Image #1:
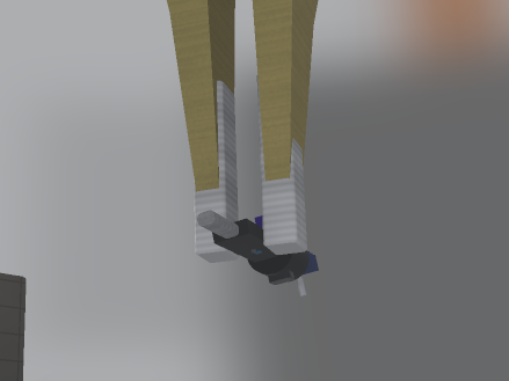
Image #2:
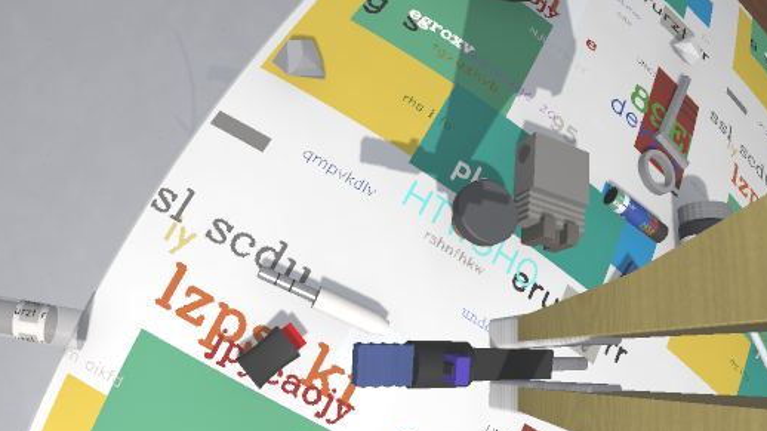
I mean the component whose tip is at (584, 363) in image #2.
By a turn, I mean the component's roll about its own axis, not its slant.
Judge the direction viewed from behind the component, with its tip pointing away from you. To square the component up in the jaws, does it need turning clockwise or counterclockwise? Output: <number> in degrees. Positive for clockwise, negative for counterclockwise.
-9
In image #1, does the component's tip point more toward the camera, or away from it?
toward
